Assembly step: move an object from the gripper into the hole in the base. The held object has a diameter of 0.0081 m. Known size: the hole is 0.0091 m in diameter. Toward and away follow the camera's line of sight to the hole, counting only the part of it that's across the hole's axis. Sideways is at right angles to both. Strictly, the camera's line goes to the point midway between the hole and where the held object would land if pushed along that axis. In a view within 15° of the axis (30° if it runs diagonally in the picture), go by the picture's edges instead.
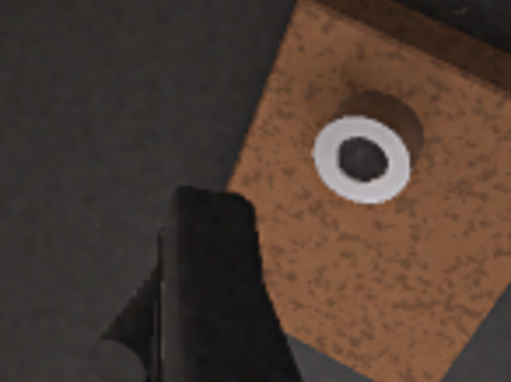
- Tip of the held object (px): [232, 213]
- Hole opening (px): [361, 161]
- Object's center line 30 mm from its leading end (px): [149, 323]
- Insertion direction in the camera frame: [0.43, -0.52, 0.74]
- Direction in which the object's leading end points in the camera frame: [0.42, -0.47, 0.78]
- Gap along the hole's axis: 29.7 mm
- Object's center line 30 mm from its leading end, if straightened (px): [146, 332]
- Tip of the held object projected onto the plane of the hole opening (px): [295, 125]
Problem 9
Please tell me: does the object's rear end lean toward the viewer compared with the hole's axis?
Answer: Yes
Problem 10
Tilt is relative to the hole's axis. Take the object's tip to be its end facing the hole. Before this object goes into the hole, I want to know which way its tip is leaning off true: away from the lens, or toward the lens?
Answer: Away from the lens
